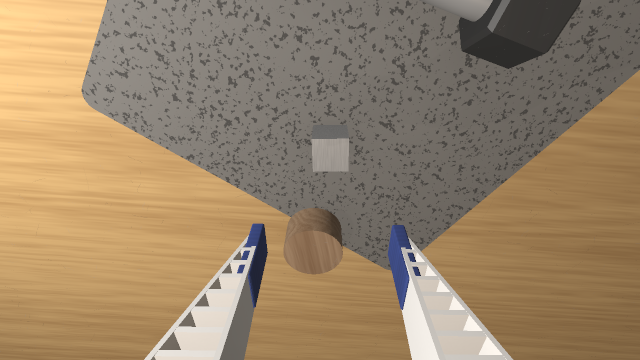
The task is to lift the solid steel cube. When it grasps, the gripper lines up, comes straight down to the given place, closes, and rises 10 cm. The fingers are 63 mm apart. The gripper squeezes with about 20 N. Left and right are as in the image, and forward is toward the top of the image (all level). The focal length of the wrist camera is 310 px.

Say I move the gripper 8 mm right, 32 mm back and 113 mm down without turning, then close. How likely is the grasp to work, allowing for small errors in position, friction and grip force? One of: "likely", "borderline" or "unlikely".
unlikely
